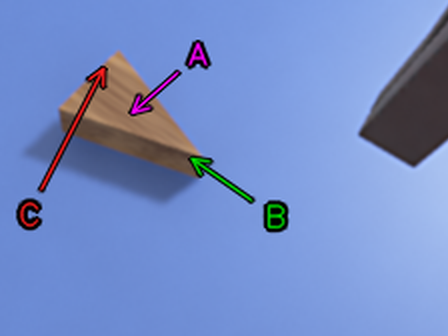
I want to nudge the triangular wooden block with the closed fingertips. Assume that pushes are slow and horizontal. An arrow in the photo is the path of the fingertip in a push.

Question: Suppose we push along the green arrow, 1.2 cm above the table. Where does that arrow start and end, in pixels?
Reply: From [251, 200] to [192, 158]

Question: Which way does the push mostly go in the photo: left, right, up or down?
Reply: left

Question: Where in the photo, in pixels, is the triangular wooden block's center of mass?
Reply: [126, 115]

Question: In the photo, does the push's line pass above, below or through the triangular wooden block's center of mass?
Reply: Through it

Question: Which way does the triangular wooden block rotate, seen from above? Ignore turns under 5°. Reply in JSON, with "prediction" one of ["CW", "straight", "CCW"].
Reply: {"prediction": "straight"}
